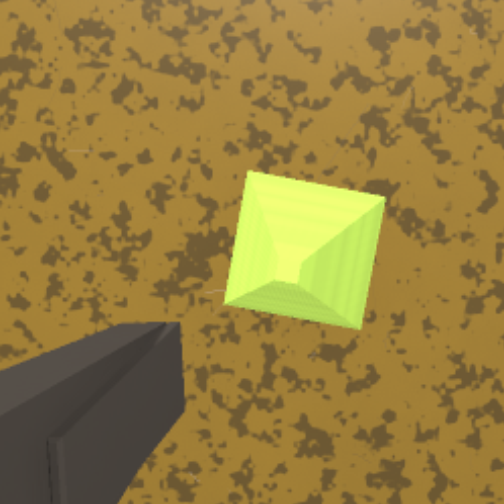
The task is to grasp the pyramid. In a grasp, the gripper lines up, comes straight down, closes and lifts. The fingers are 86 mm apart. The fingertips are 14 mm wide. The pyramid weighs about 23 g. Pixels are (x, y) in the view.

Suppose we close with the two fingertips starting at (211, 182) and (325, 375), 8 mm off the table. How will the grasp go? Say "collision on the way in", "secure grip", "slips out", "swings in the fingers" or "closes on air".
slips out
